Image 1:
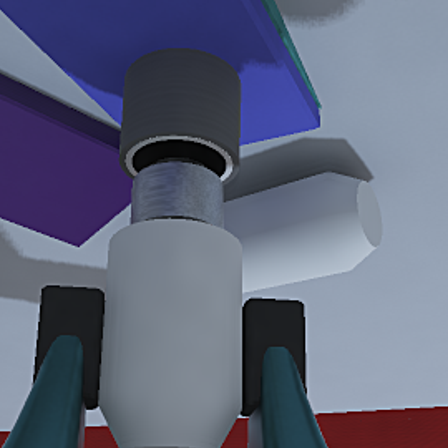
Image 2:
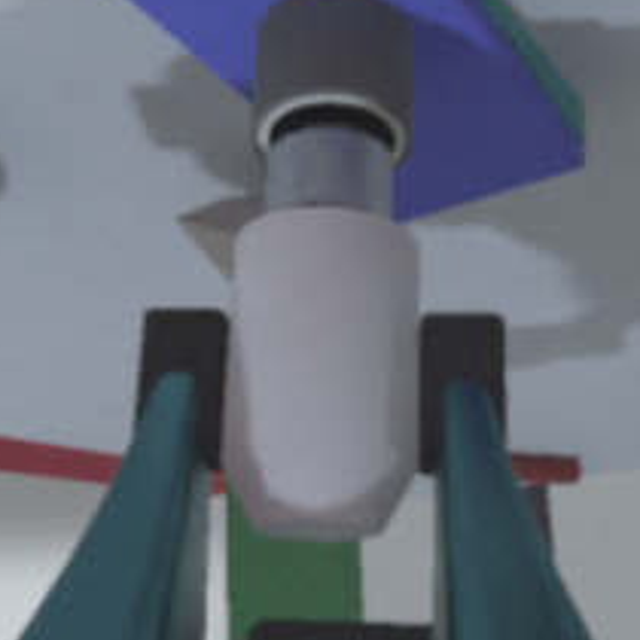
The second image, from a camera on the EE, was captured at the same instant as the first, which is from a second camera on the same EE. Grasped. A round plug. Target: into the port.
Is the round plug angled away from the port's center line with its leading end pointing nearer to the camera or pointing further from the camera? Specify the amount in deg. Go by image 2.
3.1° nearer
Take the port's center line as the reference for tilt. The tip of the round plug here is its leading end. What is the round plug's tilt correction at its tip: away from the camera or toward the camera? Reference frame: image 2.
The tip needs 3.1° away from the camera.
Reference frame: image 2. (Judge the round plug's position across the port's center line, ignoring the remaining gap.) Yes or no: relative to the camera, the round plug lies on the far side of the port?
No
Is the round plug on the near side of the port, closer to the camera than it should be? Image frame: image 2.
Yes
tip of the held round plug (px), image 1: [178, 175]
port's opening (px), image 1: [179, 164]
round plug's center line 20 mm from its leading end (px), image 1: [174, 284]
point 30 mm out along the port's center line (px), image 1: [171, 336]
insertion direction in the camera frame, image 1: [0.03, -0.97, 0.24]
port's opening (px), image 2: [332, 141]
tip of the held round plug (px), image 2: [331, 146]
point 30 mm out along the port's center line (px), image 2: [325, 365]
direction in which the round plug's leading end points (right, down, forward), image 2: [0.02, -0.96, 0.29]
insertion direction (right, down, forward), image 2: [0.01, -0.94, 0.34]
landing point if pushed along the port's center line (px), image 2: [332, 137]
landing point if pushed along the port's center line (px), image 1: [178, 167]
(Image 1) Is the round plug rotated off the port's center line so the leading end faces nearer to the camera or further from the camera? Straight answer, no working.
further
